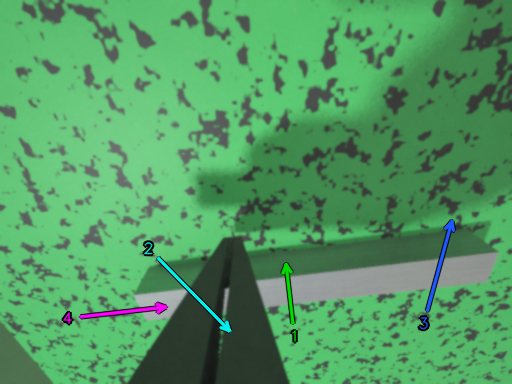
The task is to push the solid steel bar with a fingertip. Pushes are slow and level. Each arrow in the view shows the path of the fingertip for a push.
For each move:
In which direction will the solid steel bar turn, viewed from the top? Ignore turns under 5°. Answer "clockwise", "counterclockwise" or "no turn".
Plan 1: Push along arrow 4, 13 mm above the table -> no turn
